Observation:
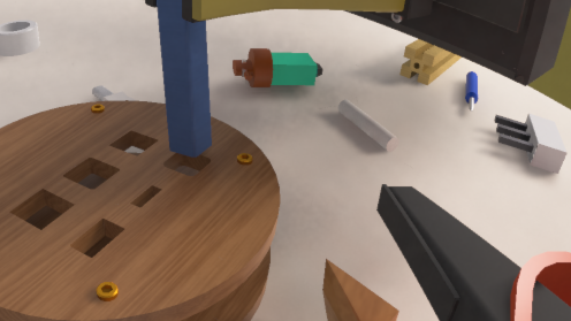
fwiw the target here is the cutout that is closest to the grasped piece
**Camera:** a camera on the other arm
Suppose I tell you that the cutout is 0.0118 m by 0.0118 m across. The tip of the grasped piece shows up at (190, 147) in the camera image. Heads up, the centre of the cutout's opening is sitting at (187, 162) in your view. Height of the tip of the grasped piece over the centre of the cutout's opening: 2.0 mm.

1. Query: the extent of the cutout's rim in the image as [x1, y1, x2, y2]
[160, 148, 213, 177]

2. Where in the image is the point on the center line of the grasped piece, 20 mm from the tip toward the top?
(186, 88)

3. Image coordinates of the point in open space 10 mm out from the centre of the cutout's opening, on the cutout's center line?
(187, 134)

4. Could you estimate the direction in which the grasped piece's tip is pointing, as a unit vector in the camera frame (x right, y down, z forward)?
[0.06, 0.84, 0.54]

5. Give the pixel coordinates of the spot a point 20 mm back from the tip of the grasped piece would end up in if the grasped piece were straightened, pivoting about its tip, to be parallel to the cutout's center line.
(191, 89)

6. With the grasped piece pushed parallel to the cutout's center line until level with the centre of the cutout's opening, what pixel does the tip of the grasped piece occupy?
(190, 152)

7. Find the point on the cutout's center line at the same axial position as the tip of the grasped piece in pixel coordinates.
(187, 156)

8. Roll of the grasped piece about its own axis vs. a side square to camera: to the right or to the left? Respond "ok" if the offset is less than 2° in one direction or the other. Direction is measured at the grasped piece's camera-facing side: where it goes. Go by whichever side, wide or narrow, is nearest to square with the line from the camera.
Left

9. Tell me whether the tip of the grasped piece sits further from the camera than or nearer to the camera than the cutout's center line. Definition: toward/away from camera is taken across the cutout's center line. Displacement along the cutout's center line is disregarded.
Further

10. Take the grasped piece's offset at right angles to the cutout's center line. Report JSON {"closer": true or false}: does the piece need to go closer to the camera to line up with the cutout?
{"closer": true}

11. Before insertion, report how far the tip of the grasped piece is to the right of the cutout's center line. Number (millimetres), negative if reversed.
1

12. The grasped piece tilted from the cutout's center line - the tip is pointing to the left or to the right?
Right

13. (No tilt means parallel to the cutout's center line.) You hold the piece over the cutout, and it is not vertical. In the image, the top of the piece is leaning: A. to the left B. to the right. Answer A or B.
A

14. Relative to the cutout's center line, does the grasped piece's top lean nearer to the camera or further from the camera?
Further

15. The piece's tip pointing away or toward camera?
toward
